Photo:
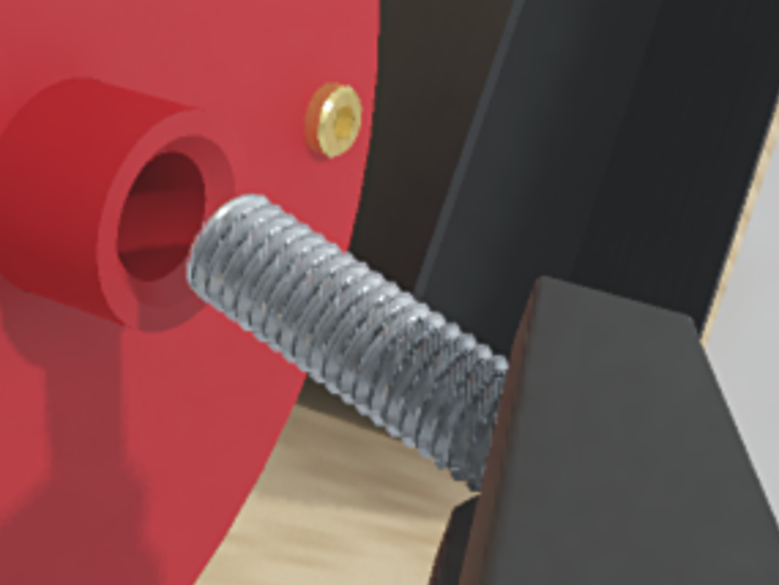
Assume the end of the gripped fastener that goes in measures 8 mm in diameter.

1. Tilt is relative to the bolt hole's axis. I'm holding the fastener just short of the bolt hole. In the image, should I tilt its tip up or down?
Down

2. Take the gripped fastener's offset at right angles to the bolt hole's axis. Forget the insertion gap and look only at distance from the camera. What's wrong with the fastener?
Too close to the camera.
